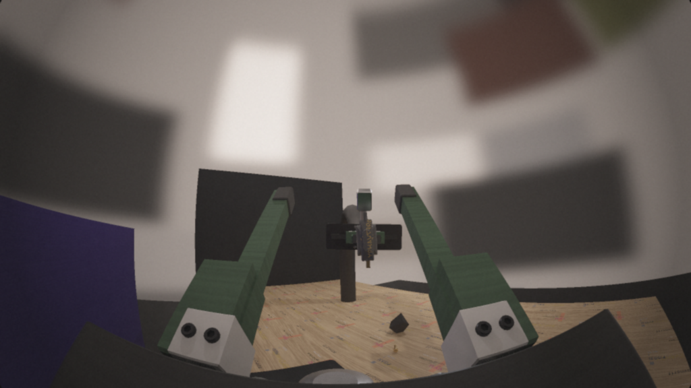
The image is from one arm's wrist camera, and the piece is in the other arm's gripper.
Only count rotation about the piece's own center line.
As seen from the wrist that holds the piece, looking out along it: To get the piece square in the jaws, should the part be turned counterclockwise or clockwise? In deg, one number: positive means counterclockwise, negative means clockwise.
4

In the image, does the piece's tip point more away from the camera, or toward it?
Toward

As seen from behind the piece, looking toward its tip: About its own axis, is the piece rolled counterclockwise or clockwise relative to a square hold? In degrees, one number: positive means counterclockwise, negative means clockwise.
-4
